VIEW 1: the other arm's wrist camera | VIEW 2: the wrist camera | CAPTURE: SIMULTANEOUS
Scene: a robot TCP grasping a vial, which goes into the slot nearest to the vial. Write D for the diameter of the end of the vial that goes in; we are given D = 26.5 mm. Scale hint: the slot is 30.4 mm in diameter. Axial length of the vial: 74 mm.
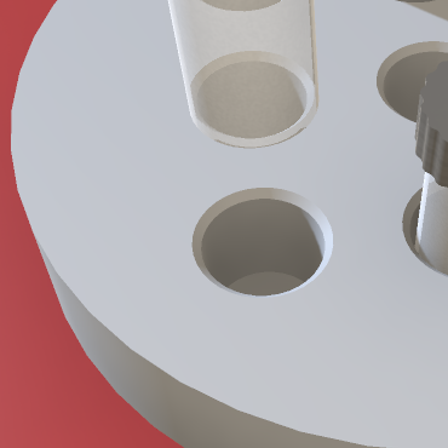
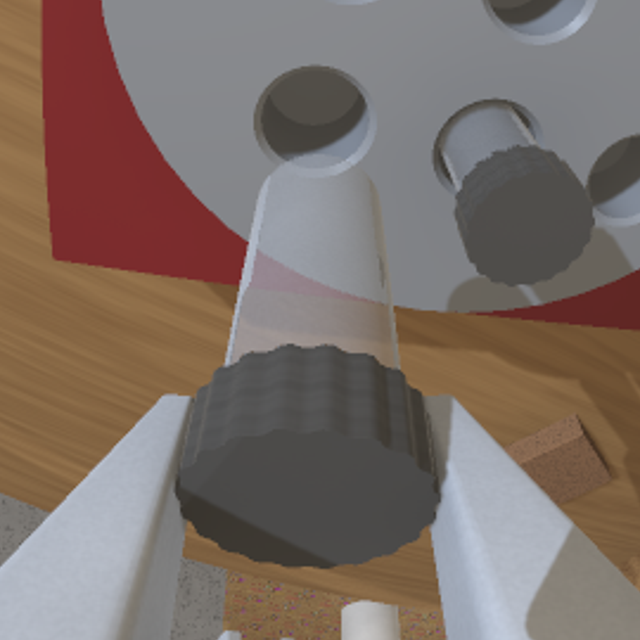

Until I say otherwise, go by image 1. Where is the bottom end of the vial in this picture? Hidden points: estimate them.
[254, 105]

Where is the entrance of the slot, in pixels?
[262, 240]

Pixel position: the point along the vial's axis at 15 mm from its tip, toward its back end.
[247, 46]

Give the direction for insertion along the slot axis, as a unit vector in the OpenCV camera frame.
[-0.02, 0.56, 0.83]

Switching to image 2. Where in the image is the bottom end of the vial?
[318, 207]

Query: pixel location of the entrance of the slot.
[315, 123]

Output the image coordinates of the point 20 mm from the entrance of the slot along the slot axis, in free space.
[316, 156]

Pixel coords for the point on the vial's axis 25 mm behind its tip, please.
[316, 277]

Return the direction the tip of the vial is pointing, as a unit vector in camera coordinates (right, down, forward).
[0.03, -0.54, 0.84]

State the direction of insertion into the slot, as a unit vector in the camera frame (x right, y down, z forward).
[0.00, -0.57, 0.82]

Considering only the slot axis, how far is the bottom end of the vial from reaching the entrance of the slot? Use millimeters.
44.1 mm

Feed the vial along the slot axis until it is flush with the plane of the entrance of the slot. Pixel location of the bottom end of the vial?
[316, 124]

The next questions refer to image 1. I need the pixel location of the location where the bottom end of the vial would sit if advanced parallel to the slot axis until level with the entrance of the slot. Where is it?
[263, 240]

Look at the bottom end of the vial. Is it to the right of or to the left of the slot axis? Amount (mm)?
0.2 mm right

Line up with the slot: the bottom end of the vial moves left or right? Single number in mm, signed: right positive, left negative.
-0.2

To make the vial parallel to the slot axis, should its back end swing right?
Yes

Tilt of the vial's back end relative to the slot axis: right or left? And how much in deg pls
2° left
